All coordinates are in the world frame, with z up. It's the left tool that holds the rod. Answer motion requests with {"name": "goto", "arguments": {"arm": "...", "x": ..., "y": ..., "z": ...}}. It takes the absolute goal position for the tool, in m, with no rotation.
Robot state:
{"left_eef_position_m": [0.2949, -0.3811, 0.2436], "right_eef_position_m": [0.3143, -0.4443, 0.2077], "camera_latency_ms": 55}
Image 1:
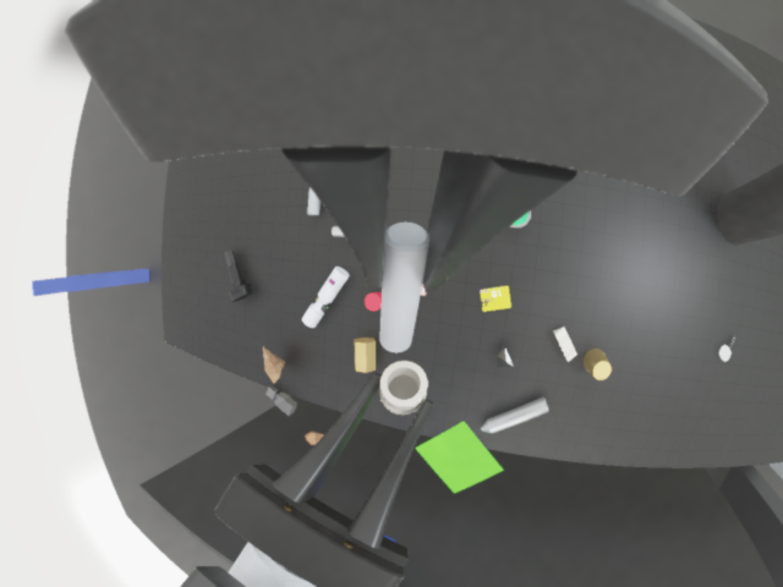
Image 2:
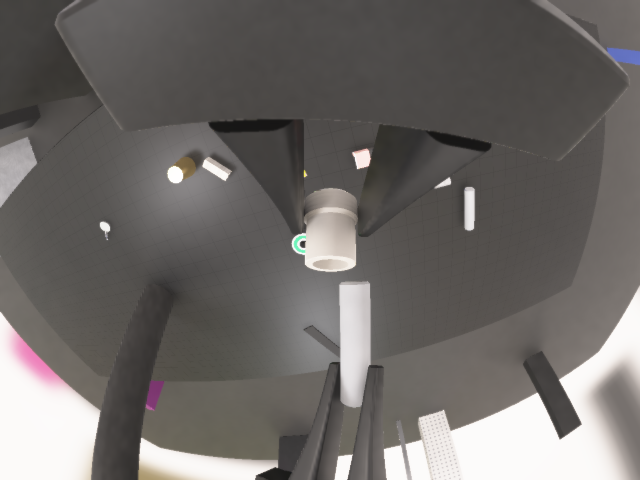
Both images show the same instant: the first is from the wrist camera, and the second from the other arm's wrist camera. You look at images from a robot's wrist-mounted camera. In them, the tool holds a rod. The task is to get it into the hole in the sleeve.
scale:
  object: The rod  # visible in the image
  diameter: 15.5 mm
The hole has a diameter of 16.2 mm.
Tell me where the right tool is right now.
[0.3143, -0.4443, 0.2077]
